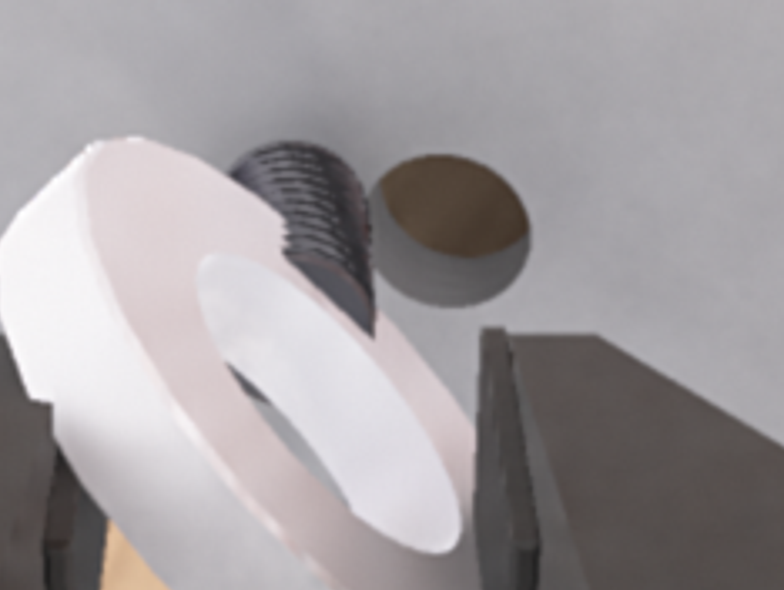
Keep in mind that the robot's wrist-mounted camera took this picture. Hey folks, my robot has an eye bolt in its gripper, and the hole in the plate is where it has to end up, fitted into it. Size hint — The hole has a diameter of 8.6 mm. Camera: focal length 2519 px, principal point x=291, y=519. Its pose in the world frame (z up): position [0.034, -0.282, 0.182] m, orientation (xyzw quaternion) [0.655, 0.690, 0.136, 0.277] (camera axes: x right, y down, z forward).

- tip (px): x=290, y=211
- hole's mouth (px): x=445, y=232
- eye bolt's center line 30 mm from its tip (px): x=290, y=522
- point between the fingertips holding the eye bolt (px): x=291, y=420
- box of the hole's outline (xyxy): [360, 153, 531, 308]
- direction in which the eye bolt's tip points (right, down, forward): [0.00, -0.51, 0.86]
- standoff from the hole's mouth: 1 mm
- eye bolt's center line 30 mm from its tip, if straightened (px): x=137, y=549
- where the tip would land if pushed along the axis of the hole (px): x=296, y=197
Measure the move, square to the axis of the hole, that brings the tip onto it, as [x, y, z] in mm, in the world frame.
[1.2, 7.6, 0.0]
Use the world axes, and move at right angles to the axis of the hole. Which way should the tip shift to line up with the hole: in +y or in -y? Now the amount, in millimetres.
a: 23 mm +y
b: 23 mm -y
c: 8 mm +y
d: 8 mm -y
c
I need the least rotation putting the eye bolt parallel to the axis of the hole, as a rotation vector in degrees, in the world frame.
[12, 3, 0]
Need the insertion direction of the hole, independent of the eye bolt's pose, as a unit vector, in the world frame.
[0.00, 0.00, -1.00]
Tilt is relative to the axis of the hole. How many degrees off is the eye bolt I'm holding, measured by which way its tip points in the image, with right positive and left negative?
-10°
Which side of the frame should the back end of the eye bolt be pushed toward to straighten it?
Left
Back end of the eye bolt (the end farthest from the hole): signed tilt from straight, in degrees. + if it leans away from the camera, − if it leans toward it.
-7°
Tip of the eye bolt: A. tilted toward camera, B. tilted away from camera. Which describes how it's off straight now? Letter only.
B
